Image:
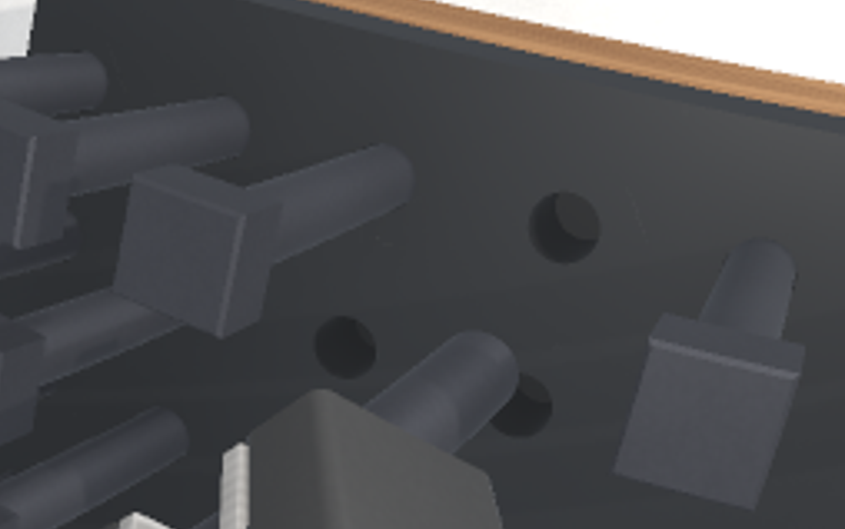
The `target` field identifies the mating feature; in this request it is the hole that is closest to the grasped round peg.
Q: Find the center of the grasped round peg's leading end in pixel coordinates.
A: (478, 370)
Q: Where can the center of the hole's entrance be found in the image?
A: (563, 228)
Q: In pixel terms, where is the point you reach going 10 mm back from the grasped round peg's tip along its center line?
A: (438, 405)
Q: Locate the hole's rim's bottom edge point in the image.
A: (562, 263)
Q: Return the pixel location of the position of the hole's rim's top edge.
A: (564, 191)
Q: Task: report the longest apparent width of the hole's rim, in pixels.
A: 73
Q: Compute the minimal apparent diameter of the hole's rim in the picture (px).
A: 71
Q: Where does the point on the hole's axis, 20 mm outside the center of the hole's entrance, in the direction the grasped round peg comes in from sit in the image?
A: (522, 262)
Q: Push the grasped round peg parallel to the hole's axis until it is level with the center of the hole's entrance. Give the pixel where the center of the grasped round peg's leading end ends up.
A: (558, 291)
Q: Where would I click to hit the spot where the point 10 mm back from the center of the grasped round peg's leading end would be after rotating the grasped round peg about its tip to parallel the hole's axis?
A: (446, 400)
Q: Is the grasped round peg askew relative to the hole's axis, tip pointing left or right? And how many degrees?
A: 5° right
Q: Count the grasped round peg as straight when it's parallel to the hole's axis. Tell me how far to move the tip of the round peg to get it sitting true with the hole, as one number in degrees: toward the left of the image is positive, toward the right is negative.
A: 5°
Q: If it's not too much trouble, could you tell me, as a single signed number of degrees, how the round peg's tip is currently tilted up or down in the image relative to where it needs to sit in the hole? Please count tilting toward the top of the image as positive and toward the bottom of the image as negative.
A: +4°
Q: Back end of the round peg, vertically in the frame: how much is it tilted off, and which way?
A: 4°, down
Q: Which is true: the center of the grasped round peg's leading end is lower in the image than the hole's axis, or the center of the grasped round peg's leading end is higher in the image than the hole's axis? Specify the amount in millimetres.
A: 9.1 mm lower
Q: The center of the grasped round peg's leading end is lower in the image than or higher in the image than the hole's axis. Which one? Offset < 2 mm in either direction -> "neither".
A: Lower
